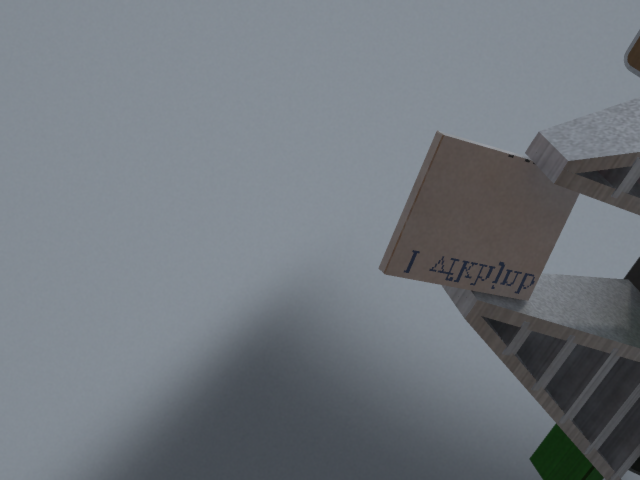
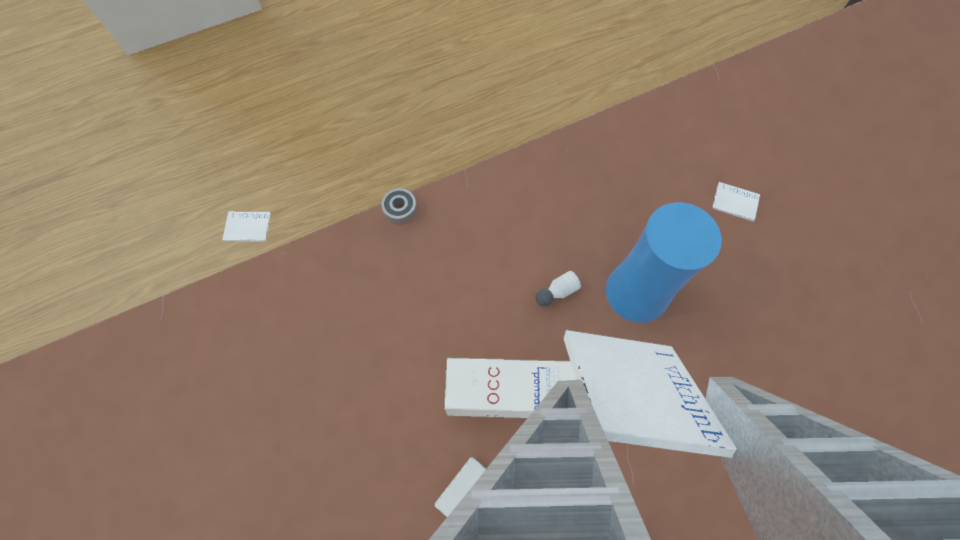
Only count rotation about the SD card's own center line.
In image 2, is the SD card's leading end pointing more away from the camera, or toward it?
away

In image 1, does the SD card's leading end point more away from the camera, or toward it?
toward

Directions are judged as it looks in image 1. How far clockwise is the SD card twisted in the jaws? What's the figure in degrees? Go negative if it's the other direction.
-11

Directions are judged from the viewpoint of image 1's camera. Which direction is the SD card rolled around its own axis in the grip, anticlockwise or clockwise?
anticlockwise

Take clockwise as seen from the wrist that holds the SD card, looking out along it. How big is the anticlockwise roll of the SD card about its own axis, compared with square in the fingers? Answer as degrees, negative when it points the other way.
-11
